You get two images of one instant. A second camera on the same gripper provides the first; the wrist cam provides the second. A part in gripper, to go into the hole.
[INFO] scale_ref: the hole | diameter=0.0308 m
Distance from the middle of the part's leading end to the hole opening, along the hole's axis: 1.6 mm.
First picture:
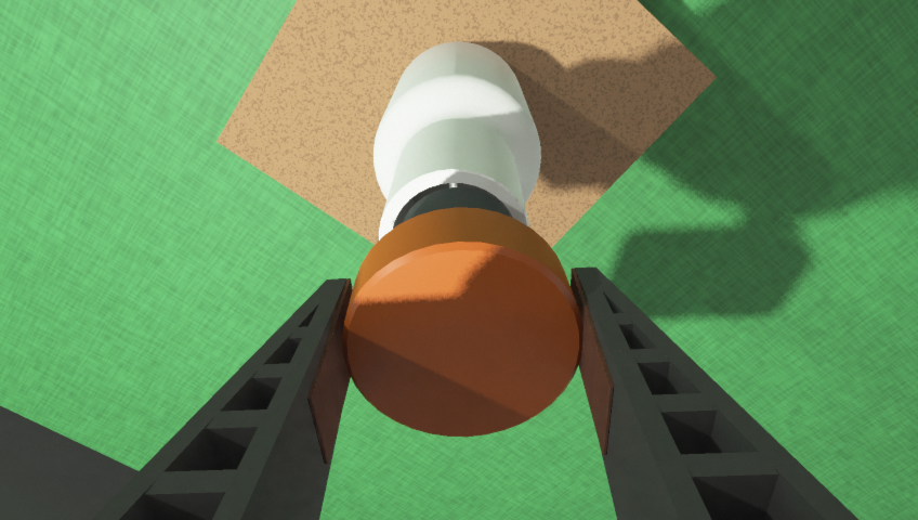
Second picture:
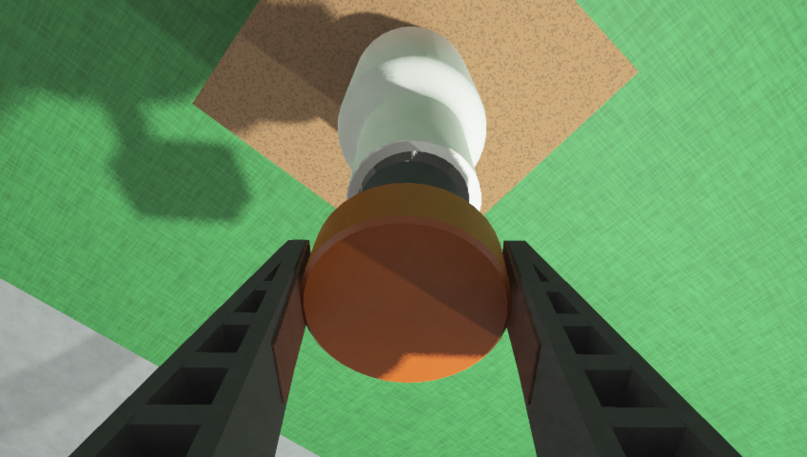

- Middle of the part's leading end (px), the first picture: (457, 242)
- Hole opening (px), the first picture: (454, 242)
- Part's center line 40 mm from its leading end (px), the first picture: (463, 343)
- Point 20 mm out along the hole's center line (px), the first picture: (453, 285)
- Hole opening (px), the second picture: (413, 204)
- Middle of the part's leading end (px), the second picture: (410, 209)
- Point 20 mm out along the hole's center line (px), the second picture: (414, 242)
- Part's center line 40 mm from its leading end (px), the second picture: (405, 302)
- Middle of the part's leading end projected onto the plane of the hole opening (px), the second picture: (410, 206)
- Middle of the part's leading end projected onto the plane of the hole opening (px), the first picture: (457, 239)

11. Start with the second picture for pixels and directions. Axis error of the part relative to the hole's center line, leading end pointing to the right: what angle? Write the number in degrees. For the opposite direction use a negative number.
2

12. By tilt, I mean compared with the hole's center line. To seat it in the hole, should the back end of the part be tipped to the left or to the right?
right
